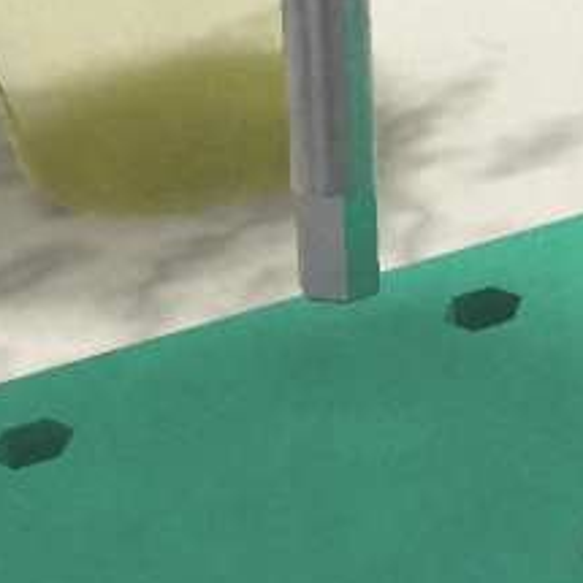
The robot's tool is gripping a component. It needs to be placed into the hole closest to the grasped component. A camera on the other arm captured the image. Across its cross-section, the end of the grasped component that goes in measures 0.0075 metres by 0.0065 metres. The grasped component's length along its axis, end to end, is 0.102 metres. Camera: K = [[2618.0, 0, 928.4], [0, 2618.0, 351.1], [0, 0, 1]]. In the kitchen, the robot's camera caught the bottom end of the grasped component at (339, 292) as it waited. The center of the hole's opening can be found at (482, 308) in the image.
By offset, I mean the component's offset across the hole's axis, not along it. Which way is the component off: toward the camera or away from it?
Toward the camera, 2 mm.
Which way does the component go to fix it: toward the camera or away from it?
Away from the camera, 2 mm.
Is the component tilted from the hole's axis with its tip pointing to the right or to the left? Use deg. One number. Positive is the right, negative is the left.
-9
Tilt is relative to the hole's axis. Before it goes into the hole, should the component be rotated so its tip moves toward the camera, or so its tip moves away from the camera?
It should be rotated so its tip moves away from the camera.
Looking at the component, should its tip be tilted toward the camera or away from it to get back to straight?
away
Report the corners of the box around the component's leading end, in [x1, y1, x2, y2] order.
[305, 282, 373, 303]
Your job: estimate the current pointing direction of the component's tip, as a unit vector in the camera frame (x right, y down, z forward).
[-0.03, 0.94, 0.33]
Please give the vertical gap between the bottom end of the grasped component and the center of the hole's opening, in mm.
6
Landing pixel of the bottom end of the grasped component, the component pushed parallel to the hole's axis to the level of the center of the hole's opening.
(353, 349)
